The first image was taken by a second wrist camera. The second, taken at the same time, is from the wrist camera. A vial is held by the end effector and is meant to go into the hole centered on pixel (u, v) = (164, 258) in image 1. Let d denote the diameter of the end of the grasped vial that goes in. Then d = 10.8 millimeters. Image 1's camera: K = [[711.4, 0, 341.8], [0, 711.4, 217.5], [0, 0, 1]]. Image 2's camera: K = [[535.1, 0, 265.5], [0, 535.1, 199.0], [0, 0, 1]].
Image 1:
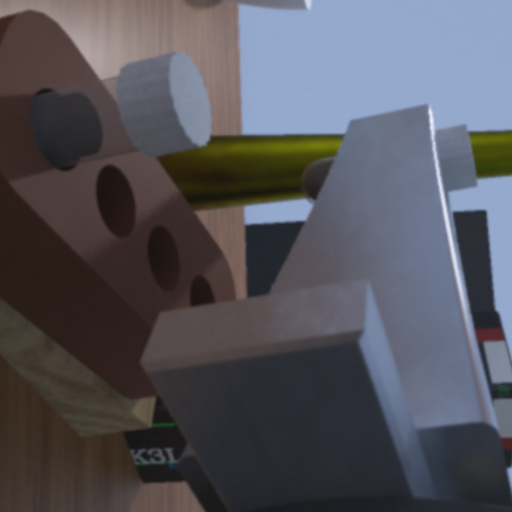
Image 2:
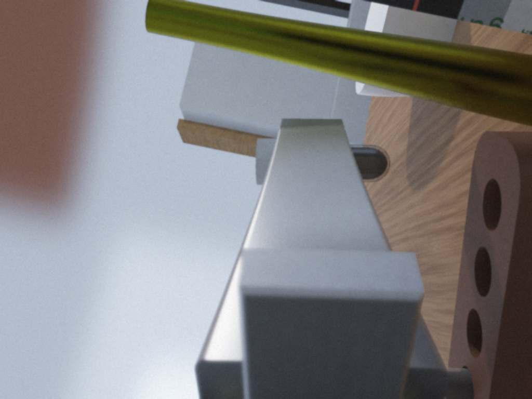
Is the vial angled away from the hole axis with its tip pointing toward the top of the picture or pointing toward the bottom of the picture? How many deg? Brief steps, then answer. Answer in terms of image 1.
Tip at [302, 188]
30 mm back along its center line: [435, 162]
If it were straight, that would be at [435, 162]
The difference has a component of 0.0 px toward the bottom of the picture
At about 4.67 px/mm, that's 0.0 / 4.67 = 0.0 mm
Its rear end leans asin(0.0 / 30) = 0° that way
Answer: 0°
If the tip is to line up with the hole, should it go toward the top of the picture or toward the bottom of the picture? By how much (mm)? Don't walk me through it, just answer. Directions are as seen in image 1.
down, 8.8 mm
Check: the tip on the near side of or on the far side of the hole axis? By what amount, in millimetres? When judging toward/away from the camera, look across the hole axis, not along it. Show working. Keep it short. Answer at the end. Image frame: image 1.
Image 1: tip at [302, 188], hole at [164, 258]
Image 2: tip at [389, 163], hole at [482, 271]
Let g be the gap along the axis, d the offset away from image 1's camera, and s the offset downward in image 1
s ≈ -8.8 mm
In image 1 it looks 32.0 mm out along the axis: 0.9 g + 0.44 d + 0.02 s = 32.0
In image 2 it looks -29.7 mm across the axis (down is positive): -0.96 d - 0.27 s = -29.7
Solving: g = 19.4 mm, d = 33.4 mm
Answer: far side, 33.4 mm
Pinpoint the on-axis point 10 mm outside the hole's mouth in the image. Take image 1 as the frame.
[215, 249]
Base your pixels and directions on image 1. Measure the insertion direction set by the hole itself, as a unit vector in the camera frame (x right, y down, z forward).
[-0.96, 0.18, 0.20]
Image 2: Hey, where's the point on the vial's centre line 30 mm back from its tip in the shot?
[284, 162]
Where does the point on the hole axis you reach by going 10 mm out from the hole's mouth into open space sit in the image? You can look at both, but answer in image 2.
[440, 270]
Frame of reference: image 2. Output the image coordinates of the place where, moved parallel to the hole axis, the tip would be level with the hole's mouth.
[459, 165]
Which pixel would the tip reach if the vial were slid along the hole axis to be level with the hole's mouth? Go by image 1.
[221, 203]
